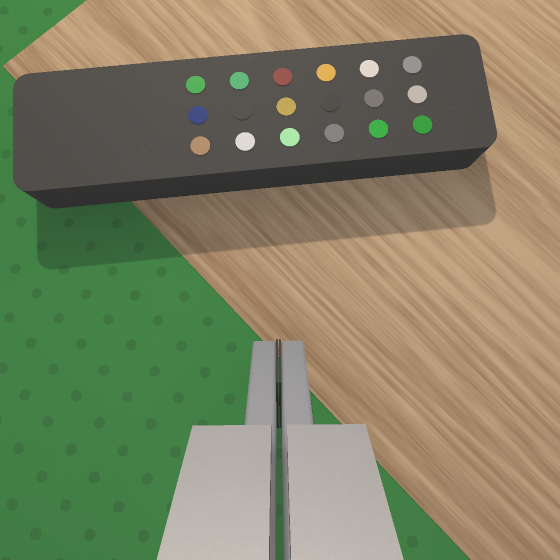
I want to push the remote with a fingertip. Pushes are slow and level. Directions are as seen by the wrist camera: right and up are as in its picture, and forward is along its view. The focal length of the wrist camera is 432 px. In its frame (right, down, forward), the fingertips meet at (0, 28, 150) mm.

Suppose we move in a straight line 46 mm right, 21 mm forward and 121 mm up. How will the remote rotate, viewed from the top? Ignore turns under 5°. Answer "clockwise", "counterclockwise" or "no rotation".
counterclockwise
